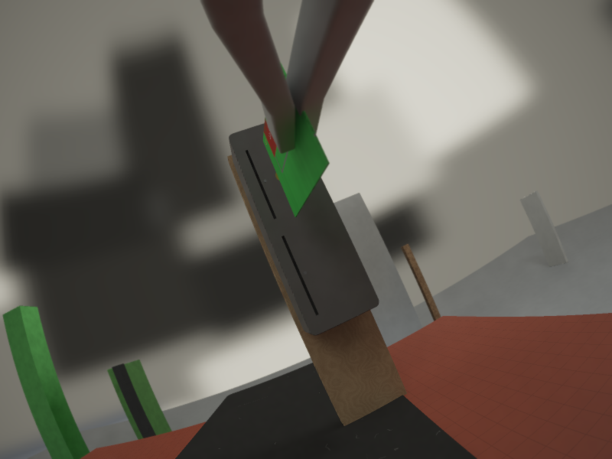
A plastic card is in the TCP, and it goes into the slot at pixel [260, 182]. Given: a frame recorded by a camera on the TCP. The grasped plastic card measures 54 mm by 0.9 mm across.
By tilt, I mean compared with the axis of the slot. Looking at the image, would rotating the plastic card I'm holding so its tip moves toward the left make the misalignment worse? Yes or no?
Yes

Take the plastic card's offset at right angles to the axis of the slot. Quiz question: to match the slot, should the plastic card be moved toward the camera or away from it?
Away from it

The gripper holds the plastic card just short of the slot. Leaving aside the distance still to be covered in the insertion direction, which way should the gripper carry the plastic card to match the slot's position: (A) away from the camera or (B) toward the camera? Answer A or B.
A

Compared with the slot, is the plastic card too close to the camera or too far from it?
Too close

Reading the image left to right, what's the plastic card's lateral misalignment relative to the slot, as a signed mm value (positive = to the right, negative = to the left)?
+12.1 mm

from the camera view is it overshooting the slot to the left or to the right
to the right

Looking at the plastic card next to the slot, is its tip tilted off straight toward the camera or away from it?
Its tip is tilted off away from the camera.
